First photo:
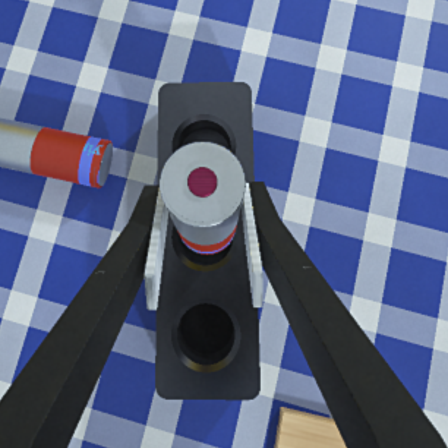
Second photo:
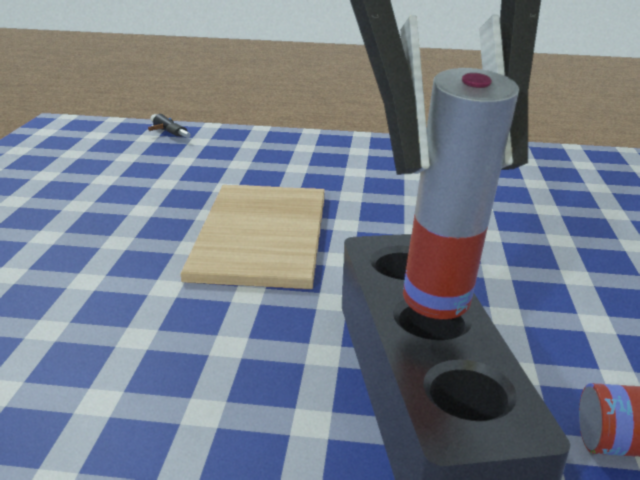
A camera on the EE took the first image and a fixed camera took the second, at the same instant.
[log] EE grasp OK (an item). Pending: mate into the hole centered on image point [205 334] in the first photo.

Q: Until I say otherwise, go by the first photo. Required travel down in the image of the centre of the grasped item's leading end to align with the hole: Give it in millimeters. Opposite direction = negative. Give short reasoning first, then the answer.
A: Tip at [206, 224], hole at [205, 334]
Gap along the axis ≈ 10.4 mm
Pushed straight in, it lands at [207, 225]
Its miss has a component of 109.7 px up in the image
Scale that way ≈ 2.79 px/mm
Offset = 109.7 / 2.79 = 39.3 mm
So: 39.3
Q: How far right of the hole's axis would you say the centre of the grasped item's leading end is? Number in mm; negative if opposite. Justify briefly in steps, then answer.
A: Tip at [206, 224], hole at [205, 334]
Gap along the axis ≈ 10.4 mm
Pushed straight in, it lands at [207, 225]
Its miss has a component of 2.1 px right
Scale that way ≈ 2.67 px/mm
Offset = 2.1 / 2.67 = 0.8 mm
So: 0.8
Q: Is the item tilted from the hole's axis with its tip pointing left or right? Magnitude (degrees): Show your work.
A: Tip at [206, 224]
50 mm back along its center line: [204, 198]
If it were straight, that would be at [203, 222]
The difference has a component of 0.6 px right
At about 3.63 px/mm, that's 0.6 / 3.63 = 0.2 mm
Its rear end leans asin(0.2 / 50) = 0° that way
So: 0°
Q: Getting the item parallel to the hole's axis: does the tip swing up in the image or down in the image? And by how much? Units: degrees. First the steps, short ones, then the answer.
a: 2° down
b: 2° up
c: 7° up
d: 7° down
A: Tip at [206, 224]
50 mm back along its center line: [204, 198]
If it were straight, that would be at [203, 222]
The difference has a component of 23.8 px up in the image
At about 3.69 px/mm, that's 23.8 / 3.69 = 6.4 mm
Its rear end leans asin(6.4 / 50) = 7° that way, so its tip points down in the image
So: c
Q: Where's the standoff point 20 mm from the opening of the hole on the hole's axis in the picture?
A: [204, 346]
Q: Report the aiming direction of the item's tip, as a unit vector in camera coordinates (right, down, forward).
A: [0.04, 0.35, 0.94]
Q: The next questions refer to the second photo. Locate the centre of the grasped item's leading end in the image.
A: [436, 296]
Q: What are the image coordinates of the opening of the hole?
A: [404, 262]
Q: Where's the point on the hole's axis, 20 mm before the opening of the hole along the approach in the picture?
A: [409, 213]
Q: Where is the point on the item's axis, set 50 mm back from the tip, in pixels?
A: [463, 153]
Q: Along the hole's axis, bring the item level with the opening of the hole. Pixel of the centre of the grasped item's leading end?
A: [433, 324]
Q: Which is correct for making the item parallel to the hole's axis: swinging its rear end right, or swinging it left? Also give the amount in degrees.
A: Left, 2°
